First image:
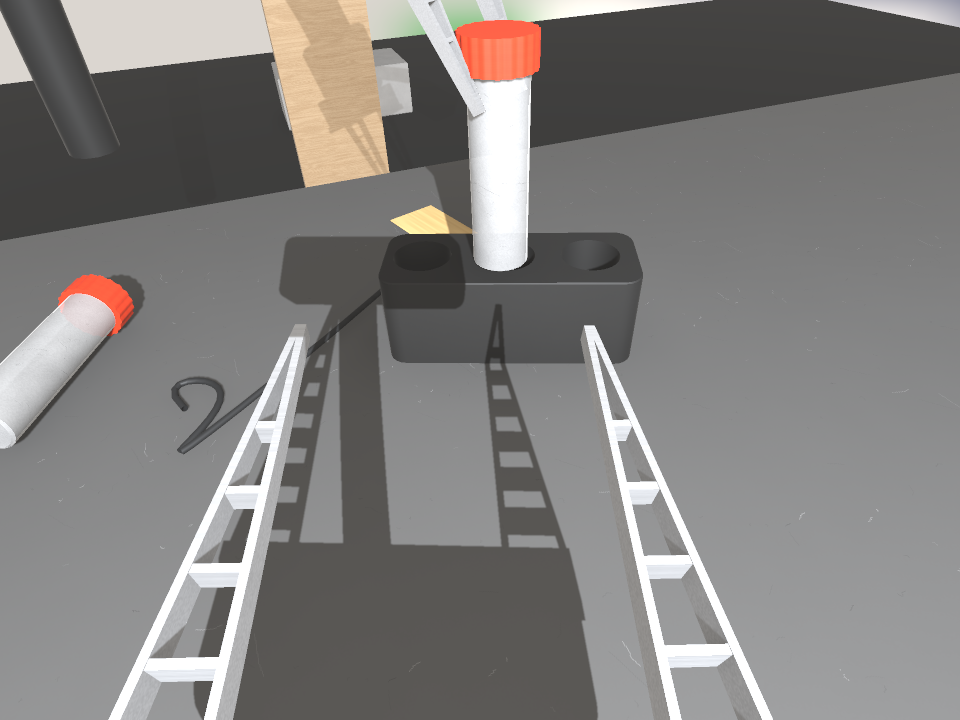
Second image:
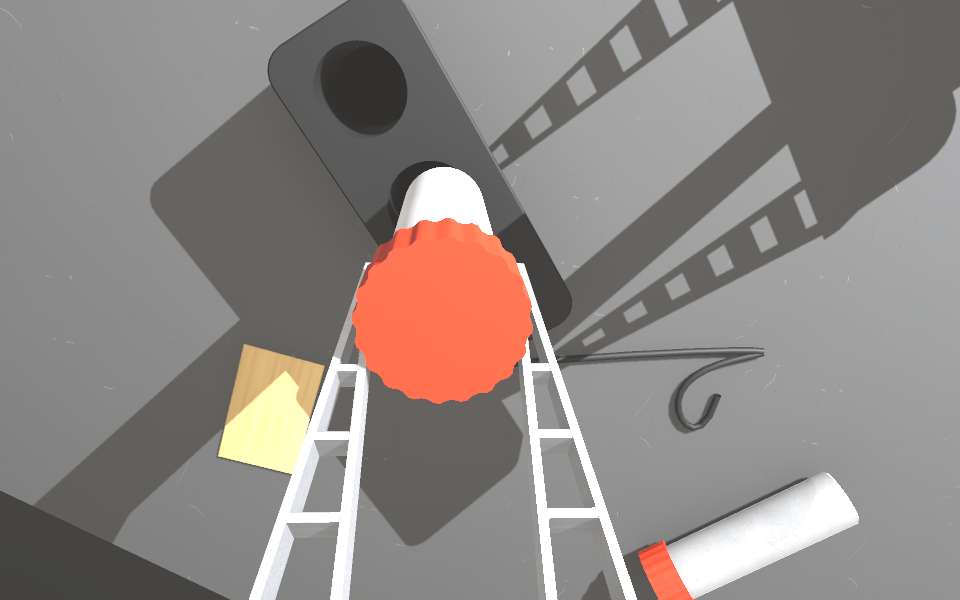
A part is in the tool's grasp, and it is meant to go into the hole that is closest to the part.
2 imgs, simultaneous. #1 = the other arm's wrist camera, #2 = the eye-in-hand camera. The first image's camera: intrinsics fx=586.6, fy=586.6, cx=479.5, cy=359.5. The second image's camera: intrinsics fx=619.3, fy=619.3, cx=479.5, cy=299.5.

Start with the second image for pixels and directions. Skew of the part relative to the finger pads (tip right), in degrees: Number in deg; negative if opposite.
0
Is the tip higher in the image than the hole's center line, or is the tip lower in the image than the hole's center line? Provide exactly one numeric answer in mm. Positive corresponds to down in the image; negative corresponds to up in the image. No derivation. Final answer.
1
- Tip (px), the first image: (500, 258)
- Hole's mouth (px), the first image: (505, 255)
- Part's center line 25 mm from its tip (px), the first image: (499, 213)
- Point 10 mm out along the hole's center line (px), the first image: (505, 237)
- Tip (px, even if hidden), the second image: (444, 206)
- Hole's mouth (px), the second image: (431, 205)
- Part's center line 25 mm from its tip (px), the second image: (443, 223)
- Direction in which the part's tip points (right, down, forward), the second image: [-0.05, -0.35, 0.93]
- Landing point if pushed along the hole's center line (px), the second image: (444, 206)
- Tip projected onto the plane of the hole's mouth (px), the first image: (500, 258)
